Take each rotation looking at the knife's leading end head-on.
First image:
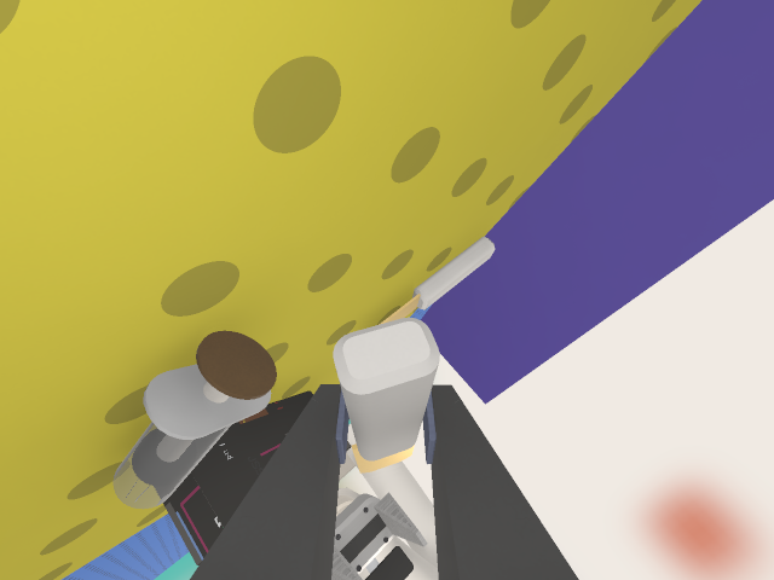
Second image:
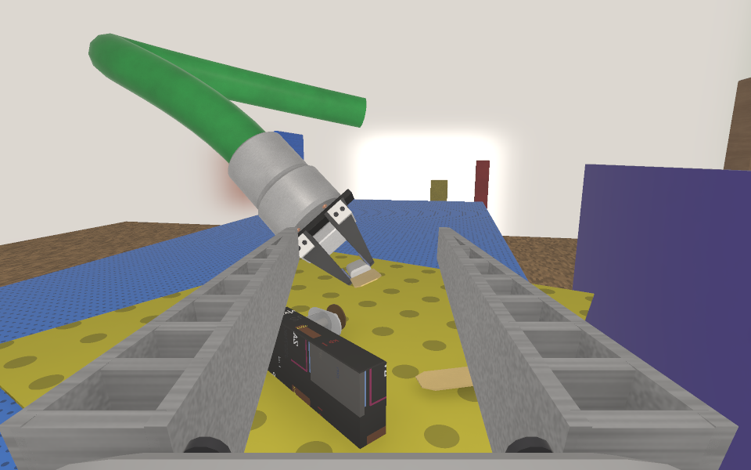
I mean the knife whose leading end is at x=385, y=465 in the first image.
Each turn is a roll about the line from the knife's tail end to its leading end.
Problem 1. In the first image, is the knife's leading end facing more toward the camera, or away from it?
Away
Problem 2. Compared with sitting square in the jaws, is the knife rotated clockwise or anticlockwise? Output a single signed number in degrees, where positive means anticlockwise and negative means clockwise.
-18
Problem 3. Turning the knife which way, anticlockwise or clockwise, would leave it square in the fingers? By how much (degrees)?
Anticlockwise, 18°
